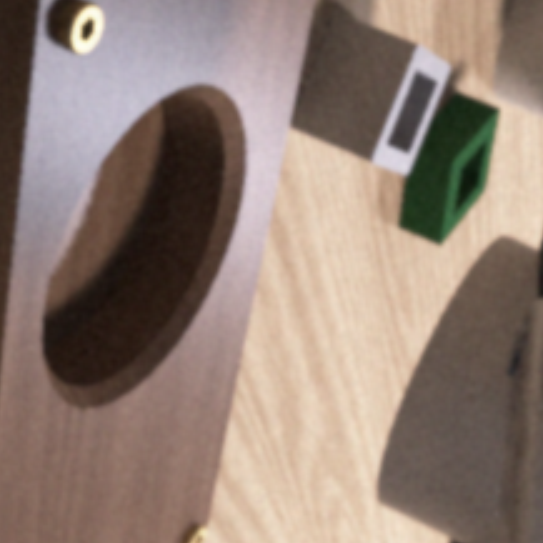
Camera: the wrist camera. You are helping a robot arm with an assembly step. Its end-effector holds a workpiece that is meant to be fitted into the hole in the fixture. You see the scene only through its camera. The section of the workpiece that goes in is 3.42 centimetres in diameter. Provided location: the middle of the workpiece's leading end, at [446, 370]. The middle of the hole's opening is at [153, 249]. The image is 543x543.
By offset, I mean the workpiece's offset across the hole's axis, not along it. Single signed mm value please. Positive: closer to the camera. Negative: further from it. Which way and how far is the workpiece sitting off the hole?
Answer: -1
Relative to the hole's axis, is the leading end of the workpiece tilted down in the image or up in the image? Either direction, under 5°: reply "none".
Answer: none
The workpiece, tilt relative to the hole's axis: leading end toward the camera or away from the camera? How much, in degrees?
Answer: Toward, 3°
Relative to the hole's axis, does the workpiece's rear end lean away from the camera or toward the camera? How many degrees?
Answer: Away, 3°
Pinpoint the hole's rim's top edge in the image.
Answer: [218, 107]
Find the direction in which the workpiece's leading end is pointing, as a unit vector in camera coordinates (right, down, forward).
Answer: [-0.90, -0.42, 0.12]
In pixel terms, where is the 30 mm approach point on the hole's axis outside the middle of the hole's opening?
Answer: [377, 348]
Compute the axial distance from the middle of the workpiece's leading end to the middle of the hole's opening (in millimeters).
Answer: 38 mm
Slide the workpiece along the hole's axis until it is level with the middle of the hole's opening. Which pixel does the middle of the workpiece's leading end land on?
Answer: [161, 243]
